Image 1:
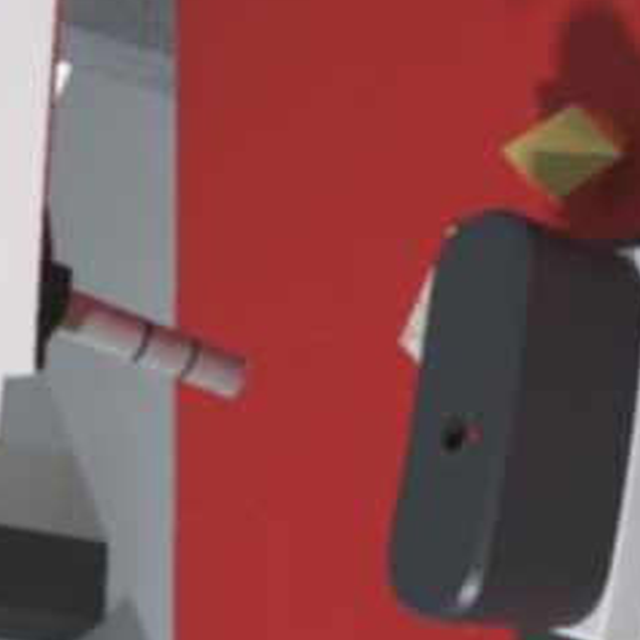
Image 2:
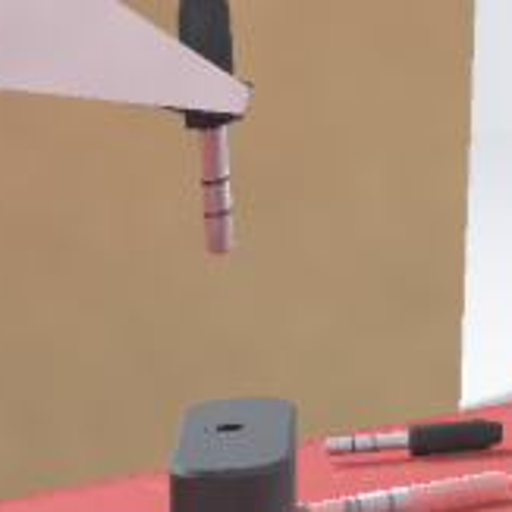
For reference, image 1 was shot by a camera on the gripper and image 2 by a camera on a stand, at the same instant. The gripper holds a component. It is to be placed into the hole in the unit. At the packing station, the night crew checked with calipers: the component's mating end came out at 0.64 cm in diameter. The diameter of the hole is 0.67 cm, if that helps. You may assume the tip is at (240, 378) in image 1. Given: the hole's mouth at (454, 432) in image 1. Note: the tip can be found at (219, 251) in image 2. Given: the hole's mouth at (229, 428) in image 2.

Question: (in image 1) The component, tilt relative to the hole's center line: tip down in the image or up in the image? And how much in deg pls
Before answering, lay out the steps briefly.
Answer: Tip at (240, 378)
30 mm back along its center line: (55, 306)
If it were straight, that would be at (45, 334)
The difference has a component of 29.3 px up in the image
At about 7.27 px/mm, that's 29.3 / 7.27 = 4.0 mm
Its tail end leans asin(4.0 / 30) = 8° that way, so its tip points down in the image
Answer: 8° down
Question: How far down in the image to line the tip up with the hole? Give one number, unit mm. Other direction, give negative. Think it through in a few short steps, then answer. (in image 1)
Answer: Tip at (240, 378), hole at (454, 432)
Gap along the axis ≈ 42.3 mm
Pushed straight in, it lands at (461, 426)
Its miss has a component of 7.6 px up in the image
Scale that way ≈ 5.9 px/mm
Offset = 7.6 / 5.9 = 1.3 mm
Answer: 1.3
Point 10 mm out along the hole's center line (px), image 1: (408, 423)
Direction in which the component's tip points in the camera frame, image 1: [0.88, 0.36, 0.33]
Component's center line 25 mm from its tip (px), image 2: (212, 143)
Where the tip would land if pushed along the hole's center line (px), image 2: (221, 429)
